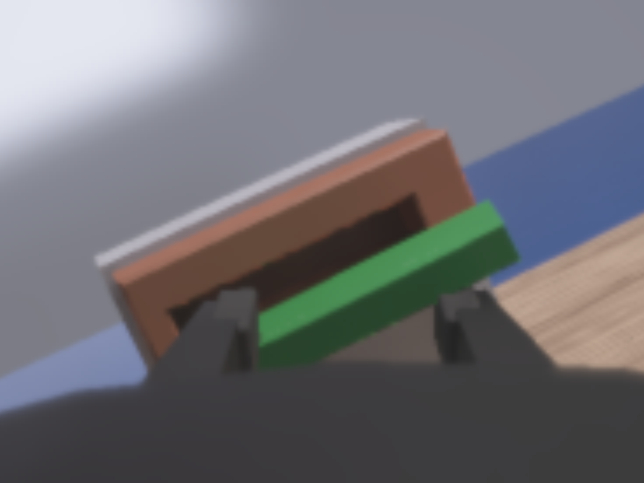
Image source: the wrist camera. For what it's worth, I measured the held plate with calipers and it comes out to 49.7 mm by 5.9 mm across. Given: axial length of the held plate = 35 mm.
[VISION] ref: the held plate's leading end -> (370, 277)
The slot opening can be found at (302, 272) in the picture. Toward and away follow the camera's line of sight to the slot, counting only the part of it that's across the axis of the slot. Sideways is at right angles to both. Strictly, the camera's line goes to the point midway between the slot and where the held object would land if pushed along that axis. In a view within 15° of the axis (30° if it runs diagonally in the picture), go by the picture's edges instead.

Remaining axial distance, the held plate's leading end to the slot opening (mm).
Hard to tell from nearly end-on: about 5 to 26 mm. A side view would settle it.
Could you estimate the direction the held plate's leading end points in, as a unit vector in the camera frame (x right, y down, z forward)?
[0.03, -0.12, 0.99]
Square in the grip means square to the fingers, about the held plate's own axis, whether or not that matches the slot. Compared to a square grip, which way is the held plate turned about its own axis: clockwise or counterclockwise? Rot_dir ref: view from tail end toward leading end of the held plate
Counterclockwise
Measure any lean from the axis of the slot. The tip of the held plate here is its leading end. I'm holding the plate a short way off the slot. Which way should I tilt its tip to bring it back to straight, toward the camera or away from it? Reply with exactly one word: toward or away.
toward
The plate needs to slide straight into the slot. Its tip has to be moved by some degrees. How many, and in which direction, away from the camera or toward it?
17 degrees, toward the camera.
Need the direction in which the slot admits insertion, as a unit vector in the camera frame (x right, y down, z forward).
[-0.31, -0.05, 0.95]
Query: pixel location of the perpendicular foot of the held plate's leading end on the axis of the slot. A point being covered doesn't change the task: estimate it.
(321, 280)
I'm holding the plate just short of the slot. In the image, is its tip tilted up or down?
Up
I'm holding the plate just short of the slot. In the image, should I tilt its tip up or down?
Down
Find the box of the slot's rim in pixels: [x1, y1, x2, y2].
[169, 195, 429, 351]
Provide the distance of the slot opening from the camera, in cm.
19.5 cm
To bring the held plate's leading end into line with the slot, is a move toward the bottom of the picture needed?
Yes
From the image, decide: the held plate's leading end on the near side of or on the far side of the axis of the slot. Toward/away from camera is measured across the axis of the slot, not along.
Far side
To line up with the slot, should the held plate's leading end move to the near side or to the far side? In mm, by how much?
Near side, 8.3 mm
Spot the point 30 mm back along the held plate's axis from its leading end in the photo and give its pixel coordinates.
(360, 311)
